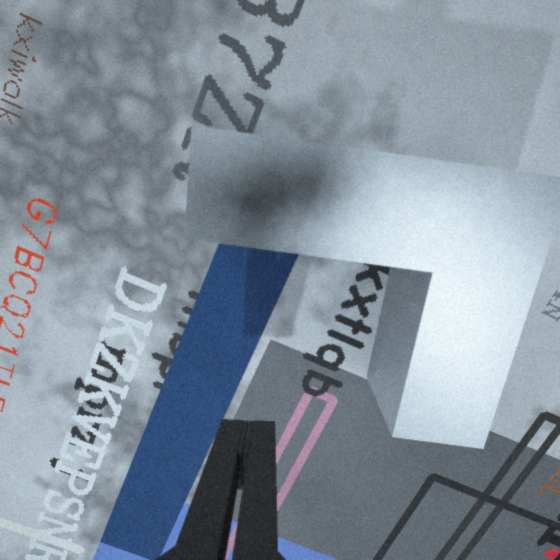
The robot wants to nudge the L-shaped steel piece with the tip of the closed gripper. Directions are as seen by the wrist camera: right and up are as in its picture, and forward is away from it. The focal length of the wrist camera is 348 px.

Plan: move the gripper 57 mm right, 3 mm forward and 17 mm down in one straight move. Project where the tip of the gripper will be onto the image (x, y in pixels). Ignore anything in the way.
(422, 484)

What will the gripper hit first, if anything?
Nothing
